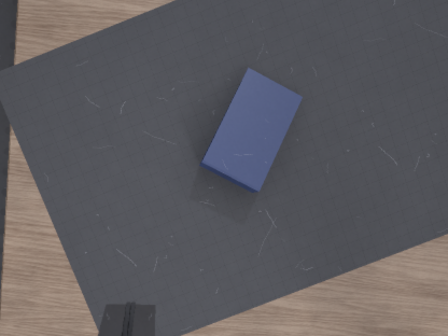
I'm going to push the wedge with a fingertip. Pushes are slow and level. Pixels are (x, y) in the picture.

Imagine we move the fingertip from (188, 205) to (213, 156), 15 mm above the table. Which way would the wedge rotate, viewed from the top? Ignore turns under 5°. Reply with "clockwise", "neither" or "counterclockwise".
clockwise
